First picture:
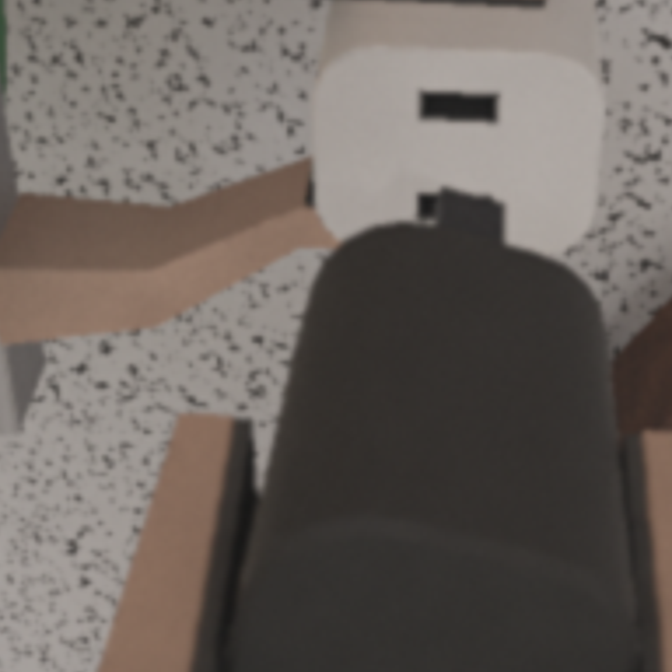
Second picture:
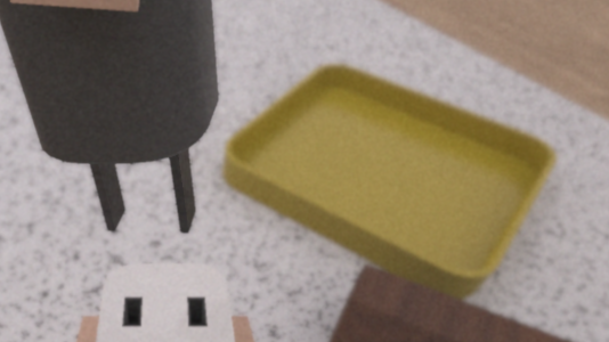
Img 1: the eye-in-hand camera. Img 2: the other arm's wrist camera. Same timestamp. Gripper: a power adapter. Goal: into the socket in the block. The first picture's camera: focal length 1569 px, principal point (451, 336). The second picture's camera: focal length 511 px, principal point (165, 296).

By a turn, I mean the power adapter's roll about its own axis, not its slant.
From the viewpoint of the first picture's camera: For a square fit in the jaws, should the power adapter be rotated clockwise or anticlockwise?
anticlockwise
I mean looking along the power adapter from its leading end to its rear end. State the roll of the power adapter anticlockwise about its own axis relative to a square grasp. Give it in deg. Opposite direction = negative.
14
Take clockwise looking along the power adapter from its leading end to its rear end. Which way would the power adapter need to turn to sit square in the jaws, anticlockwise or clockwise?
clockwise
